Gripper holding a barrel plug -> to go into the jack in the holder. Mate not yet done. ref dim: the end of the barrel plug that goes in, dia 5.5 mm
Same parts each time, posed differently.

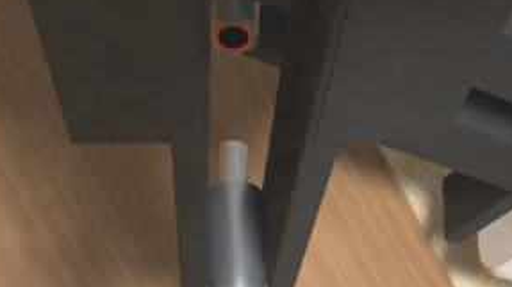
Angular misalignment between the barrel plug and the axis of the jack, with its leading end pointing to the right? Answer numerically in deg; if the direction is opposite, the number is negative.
-4
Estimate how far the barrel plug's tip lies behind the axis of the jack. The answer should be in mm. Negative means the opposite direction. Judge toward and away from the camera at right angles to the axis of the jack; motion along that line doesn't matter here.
2.0
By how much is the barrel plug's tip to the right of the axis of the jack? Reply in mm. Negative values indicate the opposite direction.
0.7
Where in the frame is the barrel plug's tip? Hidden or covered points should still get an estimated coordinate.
(232,145)
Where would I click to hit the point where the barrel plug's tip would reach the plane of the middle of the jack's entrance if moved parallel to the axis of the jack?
(236,45)

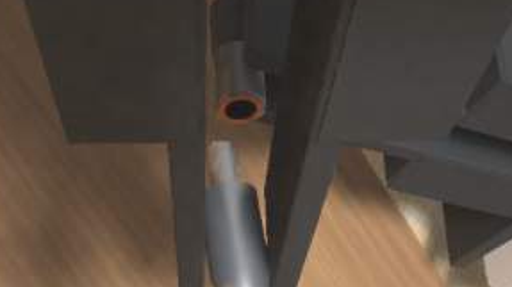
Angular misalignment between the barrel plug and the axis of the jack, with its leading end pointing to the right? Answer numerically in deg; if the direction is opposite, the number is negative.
-5
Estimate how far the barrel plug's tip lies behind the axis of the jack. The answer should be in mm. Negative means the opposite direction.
0.1
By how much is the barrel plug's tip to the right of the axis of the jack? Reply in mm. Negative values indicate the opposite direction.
-4.4
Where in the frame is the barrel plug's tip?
(220,146)
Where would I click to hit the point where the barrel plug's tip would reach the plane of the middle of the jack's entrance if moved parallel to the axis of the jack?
(218,111)

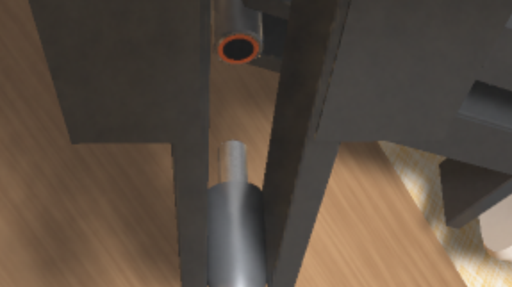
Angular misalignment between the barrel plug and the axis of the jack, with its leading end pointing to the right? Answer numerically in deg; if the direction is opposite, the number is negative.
1
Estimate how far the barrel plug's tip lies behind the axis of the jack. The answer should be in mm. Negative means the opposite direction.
1.4
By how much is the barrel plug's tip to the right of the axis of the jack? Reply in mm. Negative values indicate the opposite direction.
-2.3
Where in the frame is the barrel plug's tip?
(232,145)
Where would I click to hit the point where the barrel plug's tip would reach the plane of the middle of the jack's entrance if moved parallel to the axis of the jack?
(227,55)

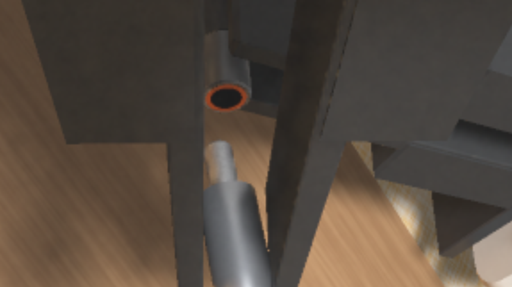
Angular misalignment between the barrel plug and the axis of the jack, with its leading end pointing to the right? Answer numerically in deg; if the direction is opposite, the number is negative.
-6
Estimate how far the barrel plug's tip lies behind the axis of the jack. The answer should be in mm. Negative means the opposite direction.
-0.2
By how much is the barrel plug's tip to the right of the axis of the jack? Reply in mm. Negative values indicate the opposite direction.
-2.4
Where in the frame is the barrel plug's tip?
(216,146)
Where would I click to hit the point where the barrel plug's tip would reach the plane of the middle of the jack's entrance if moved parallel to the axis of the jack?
(213,98)

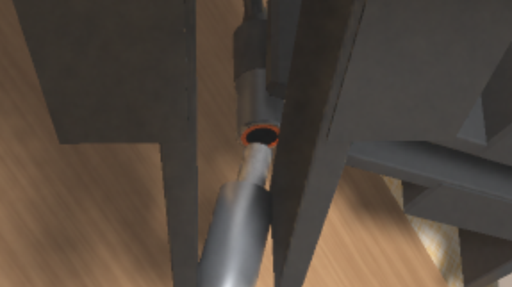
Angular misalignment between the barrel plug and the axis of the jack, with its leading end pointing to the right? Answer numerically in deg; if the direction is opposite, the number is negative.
14
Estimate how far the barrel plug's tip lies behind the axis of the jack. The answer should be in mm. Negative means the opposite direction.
-1.5
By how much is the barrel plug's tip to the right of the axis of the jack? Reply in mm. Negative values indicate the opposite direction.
-0.5
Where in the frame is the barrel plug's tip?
(259,148)
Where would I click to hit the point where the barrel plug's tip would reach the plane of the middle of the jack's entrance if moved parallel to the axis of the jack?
(258,132)
